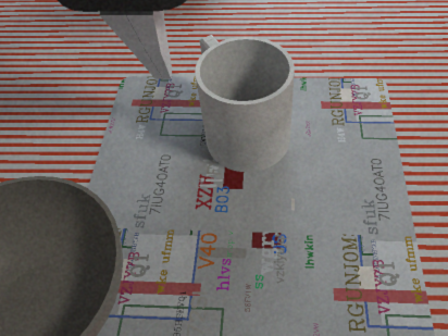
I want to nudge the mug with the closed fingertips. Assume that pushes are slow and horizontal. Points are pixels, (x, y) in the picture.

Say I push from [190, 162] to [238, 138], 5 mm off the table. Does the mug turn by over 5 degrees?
Yes.
